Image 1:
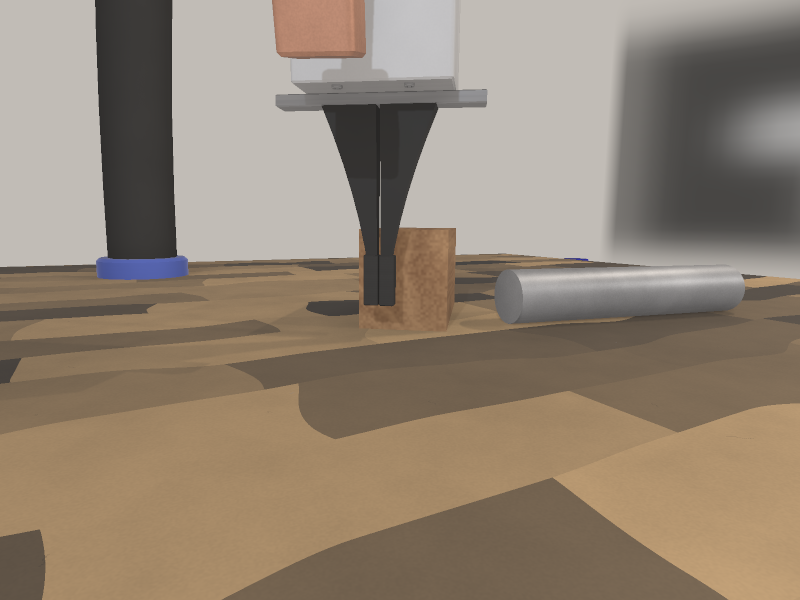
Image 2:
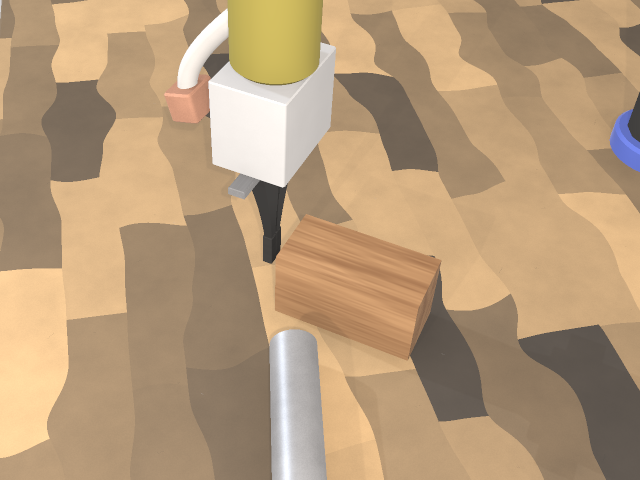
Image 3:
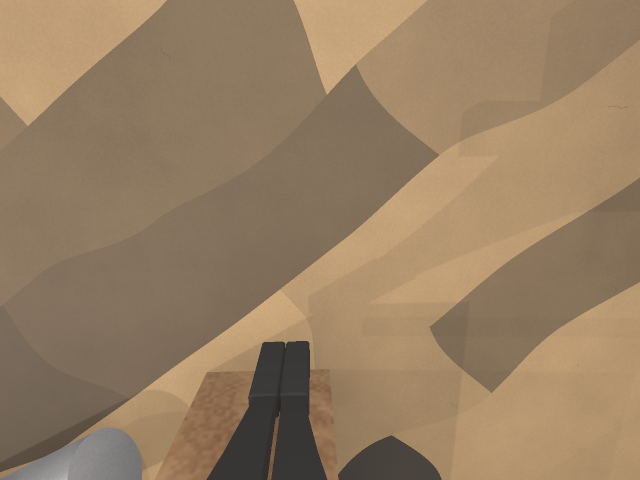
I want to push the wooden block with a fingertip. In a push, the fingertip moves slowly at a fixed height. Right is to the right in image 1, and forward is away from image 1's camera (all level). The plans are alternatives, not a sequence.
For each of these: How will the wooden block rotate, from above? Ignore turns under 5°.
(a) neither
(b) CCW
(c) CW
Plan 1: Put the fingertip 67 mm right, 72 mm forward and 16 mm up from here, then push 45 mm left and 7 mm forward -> b
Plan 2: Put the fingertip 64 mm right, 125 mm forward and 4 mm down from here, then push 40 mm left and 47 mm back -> b
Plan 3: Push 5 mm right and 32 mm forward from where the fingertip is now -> a
